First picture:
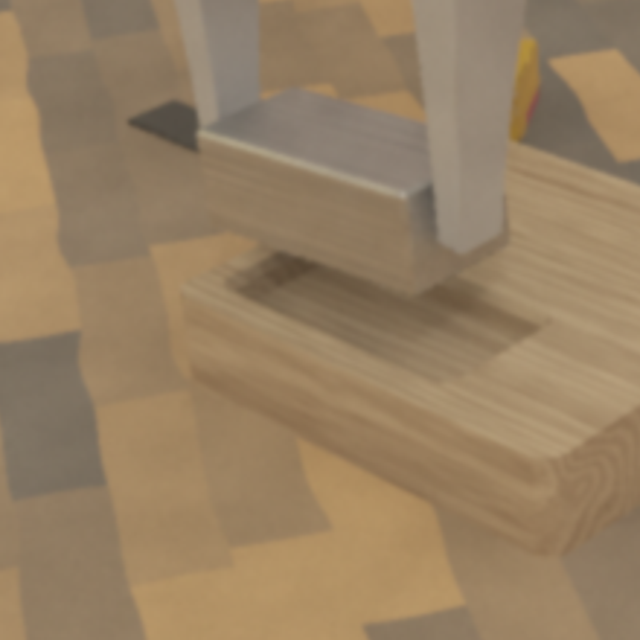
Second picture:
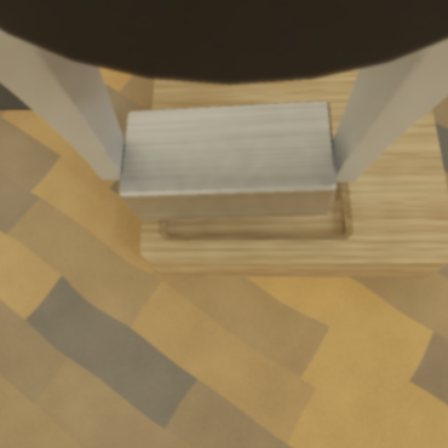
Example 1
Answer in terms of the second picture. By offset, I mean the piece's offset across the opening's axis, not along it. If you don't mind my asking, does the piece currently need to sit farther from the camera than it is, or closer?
closer
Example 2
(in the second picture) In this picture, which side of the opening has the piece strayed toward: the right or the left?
It has strayed toward the left.
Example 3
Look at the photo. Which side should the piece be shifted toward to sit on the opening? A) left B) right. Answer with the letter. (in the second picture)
B
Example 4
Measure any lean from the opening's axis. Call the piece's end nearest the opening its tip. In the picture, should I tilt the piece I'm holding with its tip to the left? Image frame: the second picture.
Yes
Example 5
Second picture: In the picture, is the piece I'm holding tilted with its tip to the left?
No
